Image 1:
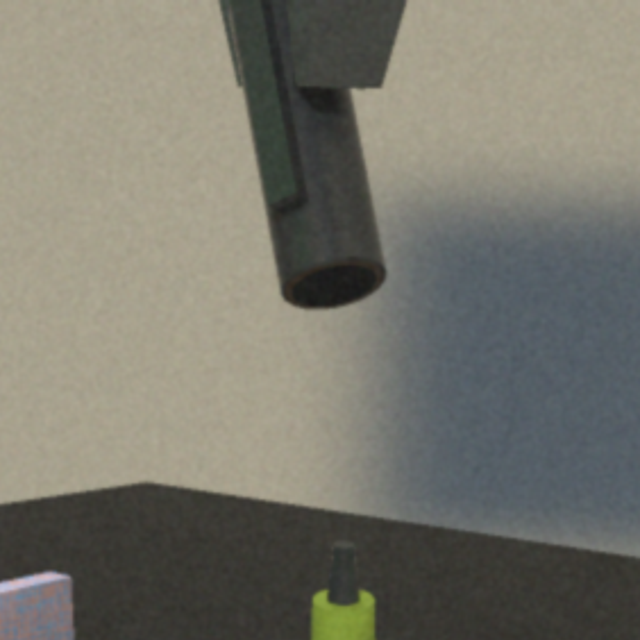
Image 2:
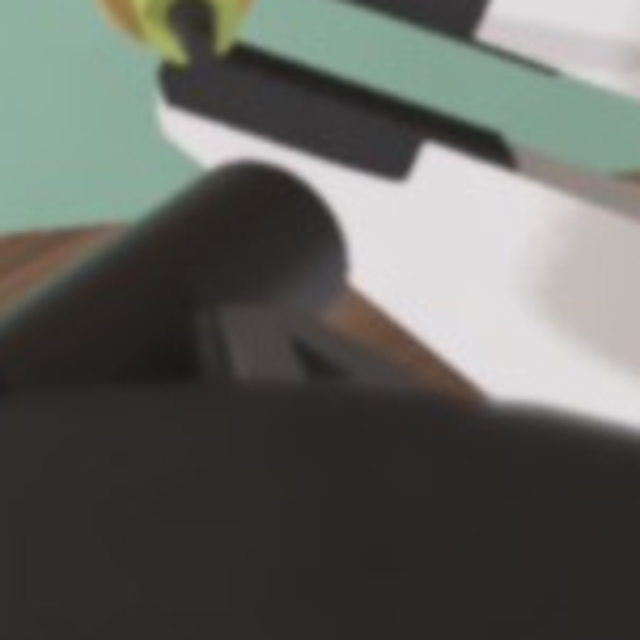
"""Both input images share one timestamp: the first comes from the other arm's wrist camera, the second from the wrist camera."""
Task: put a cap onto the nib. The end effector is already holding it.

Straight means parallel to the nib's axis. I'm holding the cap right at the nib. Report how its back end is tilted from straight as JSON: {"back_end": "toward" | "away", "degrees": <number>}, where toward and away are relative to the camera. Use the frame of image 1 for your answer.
{"back_end": "away", "degrees": 33}

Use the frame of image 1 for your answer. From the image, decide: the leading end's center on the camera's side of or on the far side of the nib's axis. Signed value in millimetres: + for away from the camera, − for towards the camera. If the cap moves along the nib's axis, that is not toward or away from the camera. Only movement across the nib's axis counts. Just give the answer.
-1.4

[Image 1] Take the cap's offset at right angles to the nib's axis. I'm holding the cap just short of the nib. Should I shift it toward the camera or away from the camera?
I should shift it away from the camera.

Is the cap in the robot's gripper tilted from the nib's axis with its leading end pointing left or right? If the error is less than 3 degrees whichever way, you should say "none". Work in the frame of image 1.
right
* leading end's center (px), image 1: (334, 286)
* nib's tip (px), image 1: (343, 544)
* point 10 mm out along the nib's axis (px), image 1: (344, 465)
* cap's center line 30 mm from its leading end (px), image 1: (287, 40)
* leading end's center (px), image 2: (265, 246)
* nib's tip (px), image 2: (201, 51)
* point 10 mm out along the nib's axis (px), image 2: (216, 100)
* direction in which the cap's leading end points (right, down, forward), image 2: [0.56, -0.22, 0.80]
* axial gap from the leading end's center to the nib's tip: 30.9 mm
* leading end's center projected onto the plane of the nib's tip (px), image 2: (212, 71)
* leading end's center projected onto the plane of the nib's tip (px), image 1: (333, 548)

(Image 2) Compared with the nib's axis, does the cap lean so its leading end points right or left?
right

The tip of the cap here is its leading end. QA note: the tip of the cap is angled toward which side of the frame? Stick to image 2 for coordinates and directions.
Right
